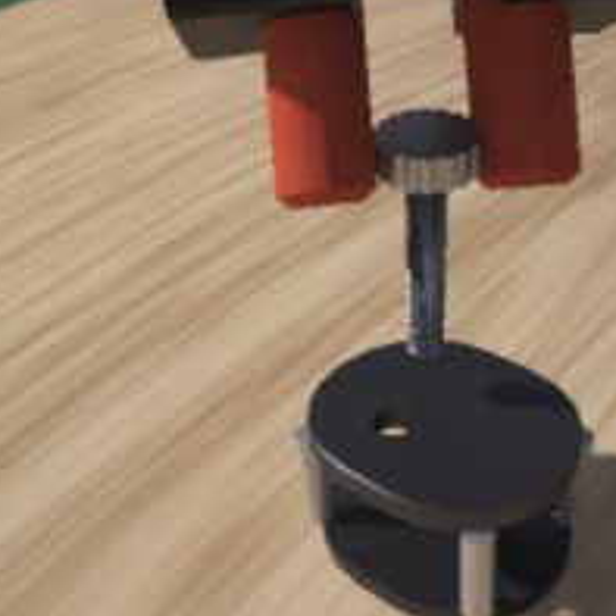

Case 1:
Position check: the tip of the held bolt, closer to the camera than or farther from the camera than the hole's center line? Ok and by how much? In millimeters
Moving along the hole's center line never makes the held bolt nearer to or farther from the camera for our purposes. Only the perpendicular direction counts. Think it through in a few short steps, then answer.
Leading end at [425, 344], hole at [393, 421]
Gap along the axis ≈ 9.1 mm
Pushed straight in, it lands at [426, 391]
Its miss has a component of 28.3 px farther from the camera
Scale that way ≈ 3.95 px/mm
Offset = 28.3 / 3.95 = 7.2 mm
Final answer: farther, 7.2 mm
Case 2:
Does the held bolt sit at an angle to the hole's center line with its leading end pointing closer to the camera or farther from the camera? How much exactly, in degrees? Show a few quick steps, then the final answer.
If it were straight, the held bolt would be seen about 55° from end-on
It's seen about 48° from end-on
Its rear end leans 55 - 48 = 7° closer to the camera, so its leading end points farther from the camera
Final answer: farther, 7 degrees
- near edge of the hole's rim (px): [393, 435]
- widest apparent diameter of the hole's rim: 42 px
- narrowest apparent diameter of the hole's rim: 27 px
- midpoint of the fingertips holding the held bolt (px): [429, 194]
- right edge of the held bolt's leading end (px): [443, 344]
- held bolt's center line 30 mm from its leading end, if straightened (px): [421, 166]
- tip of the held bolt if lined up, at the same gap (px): [390, 374]
